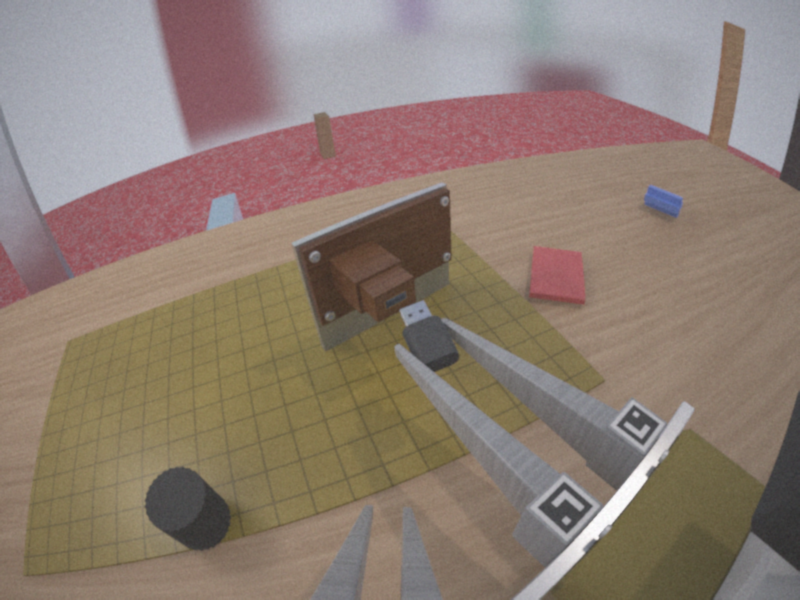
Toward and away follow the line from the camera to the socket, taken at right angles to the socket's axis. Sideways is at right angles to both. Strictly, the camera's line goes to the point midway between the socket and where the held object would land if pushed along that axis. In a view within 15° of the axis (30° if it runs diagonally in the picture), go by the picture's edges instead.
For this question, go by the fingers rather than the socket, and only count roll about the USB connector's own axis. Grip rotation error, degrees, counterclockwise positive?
+10°
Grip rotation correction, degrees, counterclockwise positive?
-10°
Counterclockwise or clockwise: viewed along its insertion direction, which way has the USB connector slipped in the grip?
It has slipped counterclockwise in the grip.
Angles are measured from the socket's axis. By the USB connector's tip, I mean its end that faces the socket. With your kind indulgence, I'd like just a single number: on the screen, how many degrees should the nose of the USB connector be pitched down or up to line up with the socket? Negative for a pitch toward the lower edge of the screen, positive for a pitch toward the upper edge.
-19°
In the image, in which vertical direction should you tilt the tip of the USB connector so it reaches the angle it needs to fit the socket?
Down
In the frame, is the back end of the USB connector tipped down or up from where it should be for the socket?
down
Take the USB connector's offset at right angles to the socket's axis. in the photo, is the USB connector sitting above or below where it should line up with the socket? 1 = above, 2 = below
1
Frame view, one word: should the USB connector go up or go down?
down
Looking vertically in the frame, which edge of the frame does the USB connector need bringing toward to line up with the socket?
The bottom edge
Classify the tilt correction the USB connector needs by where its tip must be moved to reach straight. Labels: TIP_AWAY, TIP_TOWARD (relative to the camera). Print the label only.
TIP_TOWARD
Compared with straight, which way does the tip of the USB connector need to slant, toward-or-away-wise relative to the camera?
Toward the camera
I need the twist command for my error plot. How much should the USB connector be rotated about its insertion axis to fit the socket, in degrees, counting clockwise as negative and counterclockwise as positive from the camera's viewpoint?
-9°
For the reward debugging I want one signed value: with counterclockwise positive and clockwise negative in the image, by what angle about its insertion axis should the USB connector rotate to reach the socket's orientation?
-9°
